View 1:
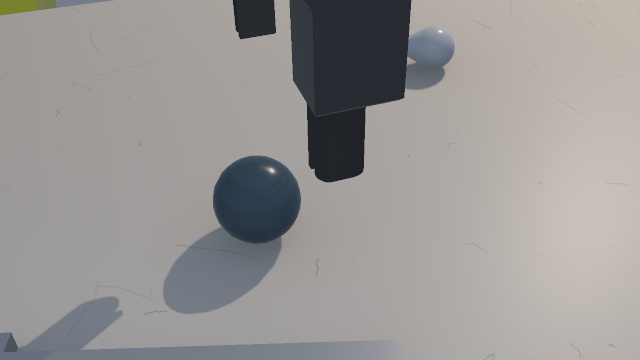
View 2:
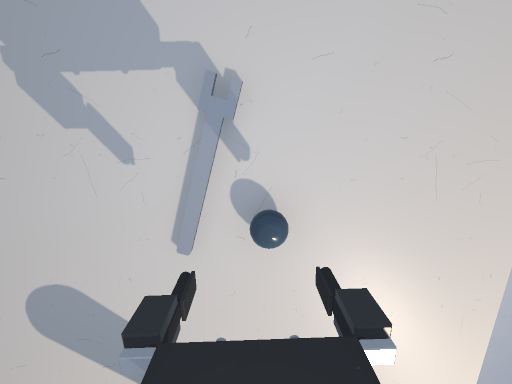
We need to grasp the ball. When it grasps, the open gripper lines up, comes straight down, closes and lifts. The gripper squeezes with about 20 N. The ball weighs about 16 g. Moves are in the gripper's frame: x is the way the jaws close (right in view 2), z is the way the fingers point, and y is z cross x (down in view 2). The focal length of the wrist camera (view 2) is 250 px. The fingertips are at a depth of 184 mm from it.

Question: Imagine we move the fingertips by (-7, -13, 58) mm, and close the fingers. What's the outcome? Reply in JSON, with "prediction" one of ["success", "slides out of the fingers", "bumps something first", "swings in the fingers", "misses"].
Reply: {"prediction": "success"}

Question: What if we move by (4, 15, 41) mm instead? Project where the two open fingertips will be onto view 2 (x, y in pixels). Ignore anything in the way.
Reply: (211, 266) and (307, 263)

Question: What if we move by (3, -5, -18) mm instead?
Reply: (193, 288) and (326, 284)

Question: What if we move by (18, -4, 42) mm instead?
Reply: (226, 246) and (324, 243)

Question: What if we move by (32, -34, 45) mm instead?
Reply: (239, 214) and (340, 210)
